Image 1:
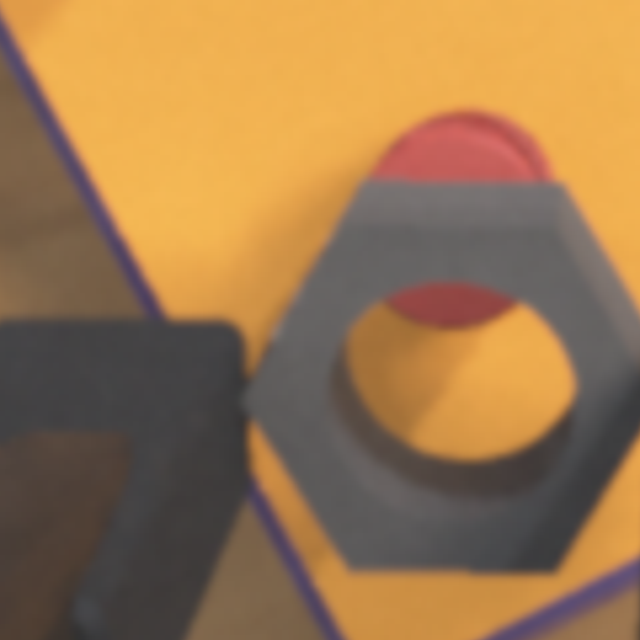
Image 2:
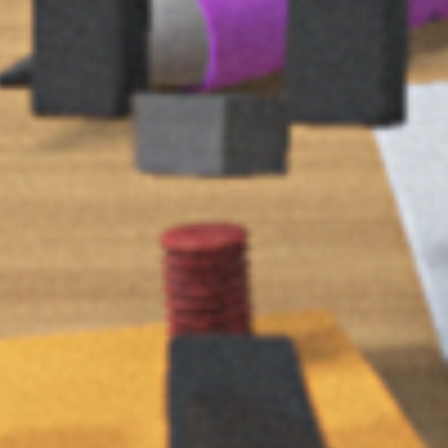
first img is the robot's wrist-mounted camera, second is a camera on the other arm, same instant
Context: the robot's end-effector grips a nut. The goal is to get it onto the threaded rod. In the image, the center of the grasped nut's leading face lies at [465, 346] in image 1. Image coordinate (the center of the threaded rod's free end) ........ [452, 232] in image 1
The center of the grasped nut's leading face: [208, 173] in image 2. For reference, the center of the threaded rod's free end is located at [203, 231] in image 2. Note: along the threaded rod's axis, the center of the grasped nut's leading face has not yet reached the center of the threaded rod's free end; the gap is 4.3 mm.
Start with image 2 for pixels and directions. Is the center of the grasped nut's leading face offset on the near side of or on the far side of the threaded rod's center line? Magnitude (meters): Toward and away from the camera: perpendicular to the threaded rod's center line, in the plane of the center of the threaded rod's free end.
Far side, 0.0038 m
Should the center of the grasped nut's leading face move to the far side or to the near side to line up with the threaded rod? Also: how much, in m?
Near side, 0.0038 m
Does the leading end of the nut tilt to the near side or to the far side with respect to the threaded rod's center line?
Near side
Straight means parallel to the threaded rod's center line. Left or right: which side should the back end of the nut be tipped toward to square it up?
Left
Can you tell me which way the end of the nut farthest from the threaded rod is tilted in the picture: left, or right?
Right
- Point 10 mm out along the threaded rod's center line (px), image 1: [439, 261]
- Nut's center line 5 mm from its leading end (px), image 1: [454, 386]
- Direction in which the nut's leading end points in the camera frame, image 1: [0.00, -0.24, 0.97]
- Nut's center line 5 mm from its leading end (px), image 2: [209, 115]
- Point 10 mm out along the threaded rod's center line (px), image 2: [194, 116]
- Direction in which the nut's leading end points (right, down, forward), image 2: [-0.02, 0.99, 0.12]
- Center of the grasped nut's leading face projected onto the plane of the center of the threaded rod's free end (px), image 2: [212, 221]
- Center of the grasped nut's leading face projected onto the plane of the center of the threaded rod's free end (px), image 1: [470, 331]
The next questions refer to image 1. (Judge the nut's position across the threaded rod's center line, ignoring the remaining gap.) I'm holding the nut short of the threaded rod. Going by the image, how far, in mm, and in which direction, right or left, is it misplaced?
0.7 mm, right
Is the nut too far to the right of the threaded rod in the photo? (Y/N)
Y
